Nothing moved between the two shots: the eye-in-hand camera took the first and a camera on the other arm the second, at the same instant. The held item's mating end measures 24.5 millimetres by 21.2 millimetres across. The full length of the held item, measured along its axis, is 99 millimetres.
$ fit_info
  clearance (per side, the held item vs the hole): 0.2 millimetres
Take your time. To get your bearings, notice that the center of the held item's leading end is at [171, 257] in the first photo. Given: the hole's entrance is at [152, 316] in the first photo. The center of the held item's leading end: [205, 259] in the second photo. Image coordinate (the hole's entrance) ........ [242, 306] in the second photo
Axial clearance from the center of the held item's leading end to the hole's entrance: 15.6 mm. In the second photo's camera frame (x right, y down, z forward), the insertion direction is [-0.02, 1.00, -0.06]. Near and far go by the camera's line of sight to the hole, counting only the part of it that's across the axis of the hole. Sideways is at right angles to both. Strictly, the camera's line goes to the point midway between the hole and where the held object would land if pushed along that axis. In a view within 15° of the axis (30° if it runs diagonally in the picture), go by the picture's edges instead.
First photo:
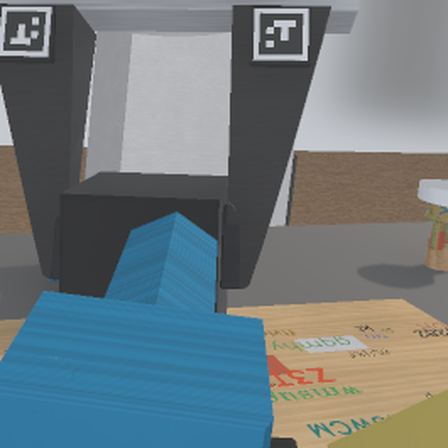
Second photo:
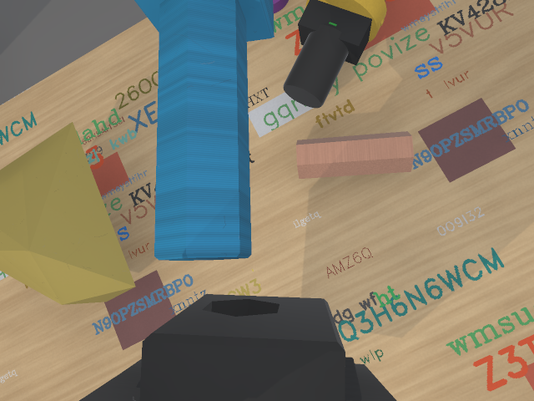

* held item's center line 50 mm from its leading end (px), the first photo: [153, 349]

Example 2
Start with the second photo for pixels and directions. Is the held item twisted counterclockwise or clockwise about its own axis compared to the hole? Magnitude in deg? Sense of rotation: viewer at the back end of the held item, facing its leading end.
clockwise, 6°

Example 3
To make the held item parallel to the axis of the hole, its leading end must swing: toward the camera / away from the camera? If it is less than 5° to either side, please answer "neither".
away

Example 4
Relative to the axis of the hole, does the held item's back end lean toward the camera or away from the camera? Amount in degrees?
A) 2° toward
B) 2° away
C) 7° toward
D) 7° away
D
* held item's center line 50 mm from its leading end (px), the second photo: [204, 74]

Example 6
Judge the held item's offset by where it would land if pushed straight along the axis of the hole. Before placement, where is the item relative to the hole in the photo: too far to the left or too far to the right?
It's too far to the left.
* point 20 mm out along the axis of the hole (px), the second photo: [244, 239]

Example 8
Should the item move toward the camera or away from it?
away

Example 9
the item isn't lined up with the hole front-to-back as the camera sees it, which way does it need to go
back, away from the camera
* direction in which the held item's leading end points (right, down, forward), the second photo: [0.03, 0.98, -0.18]
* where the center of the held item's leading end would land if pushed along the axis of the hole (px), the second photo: [203, 322]

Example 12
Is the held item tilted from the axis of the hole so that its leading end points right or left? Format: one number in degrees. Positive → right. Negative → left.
2

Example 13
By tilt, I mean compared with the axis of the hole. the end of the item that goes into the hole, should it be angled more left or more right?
left
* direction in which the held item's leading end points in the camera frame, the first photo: [0.08, -0.16, 0.98]
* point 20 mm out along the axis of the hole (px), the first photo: [140, 341]
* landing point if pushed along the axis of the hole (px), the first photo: [179, 244]

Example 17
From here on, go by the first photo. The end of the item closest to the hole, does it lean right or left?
It leans left.

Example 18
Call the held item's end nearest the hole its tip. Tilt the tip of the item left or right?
Right
